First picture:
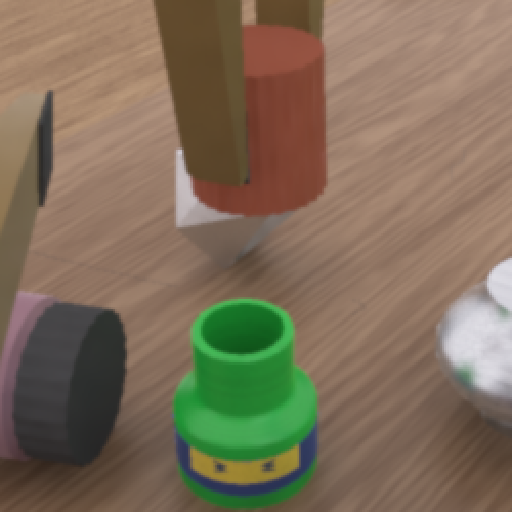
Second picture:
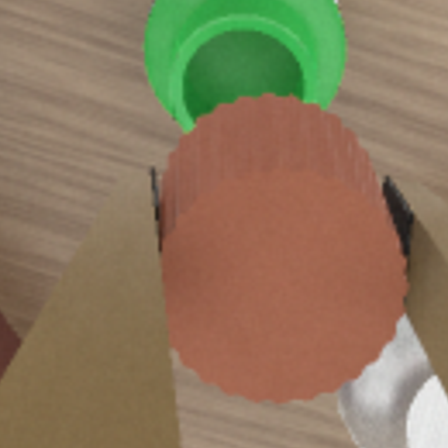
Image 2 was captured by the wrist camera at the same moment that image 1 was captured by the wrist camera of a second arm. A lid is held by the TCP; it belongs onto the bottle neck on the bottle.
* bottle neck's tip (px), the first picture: [242, 328]
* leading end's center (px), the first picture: [259, 183]
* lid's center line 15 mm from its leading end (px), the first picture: [255, 114]
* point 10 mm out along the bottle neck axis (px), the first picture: [240, 289]
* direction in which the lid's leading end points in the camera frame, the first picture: [0.02, 0.88, 0.47]
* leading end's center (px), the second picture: [268, 199]
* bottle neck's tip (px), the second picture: [243, 89]
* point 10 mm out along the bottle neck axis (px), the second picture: [242, 110]
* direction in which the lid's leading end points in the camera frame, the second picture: [-0.05, -0.38, 0.92]
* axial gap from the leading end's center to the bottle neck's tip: 34 mm
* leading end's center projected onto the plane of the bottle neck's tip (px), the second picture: [267, 112]
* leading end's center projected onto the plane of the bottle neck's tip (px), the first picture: [263, 322]
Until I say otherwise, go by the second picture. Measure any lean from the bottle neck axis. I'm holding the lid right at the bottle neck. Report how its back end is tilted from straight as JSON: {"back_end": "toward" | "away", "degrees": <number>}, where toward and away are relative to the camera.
{"back_end": "toward", "degrees": 2}
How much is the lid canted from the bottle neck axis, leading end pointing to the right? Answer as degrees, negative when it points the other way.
-2
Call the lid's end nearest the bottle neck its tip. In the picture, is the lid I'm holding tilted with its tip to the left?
Yes
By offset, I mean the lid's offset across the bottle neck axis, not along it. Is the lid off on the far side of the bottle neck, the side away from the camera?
Yes
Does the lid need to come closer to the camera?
Yes.
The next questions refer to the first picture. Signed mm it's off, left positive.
-5 mm
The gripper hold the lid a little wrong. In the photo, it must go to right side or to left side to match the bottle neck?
Left side
